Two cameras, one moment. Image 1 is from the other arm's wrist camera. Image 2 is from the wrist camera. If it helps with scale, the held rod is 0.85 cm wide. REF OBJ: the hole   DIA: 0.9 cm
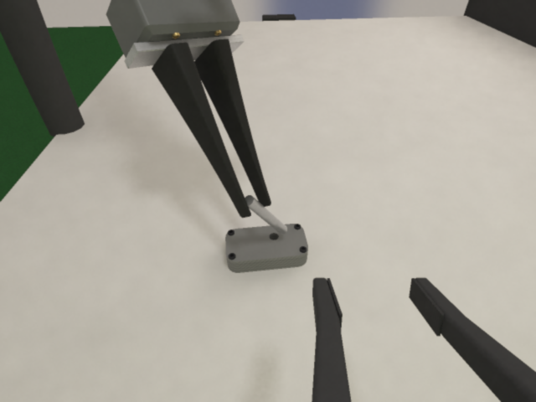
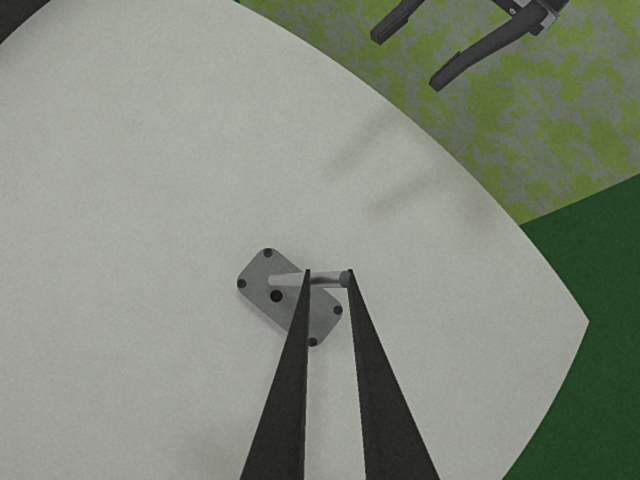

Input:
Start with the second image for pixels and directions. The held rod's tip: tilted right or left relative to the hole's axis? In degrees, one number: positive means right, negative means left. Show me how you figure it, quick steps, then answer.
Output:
Tip at (273, 280)
50 mm back along its center line: (324, 279)
If it were straight, that would be at (272, 271)
The difference has a component of 53.7 px right
At about 2.0 px/mm, that's 53.7 / 2.0 = 26.8 mm
Its top leans asin(26.8 / 50) = 32° that way, so its tip points left
Answer: -32
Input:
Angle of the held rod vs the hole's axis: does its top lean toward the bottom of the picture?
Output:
Yes
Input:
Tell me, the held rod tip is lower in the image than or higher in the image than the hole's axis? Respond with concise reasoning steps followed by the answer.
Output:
Tip at (273, 280), hole at (276, 296)
Gap along the axis ≈ 14.9 mm
Pushed straight in, it lands at (274, 282)
Its miss has a component of 13.8 px toward the top of the picture
Scale that way ≈ 1.44 px/mm
Offset = 13.8 / 1.44 = 9.6 mm
Answer: Higher
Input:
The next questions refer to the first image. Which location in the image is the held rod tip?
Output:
(282, 229)
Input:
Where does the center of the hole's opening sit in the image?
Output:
(273, 236)
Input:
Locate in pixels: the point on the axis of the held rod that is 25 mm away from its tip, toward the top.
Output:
(271, 219)
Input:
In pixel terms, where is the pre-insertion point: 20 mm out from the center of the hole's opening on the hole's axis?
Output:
(273, 221)
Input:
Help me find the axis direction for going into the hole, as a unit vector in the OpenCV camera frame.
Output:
[0.01, 0.75, 0.66]
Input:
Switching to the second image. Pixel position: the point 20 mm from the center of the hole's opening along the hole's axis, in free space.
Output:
(276, 294)
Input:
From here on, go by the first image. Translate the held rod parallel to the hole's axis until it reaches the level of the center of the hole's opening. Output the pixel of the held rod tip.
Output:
(282, 240)
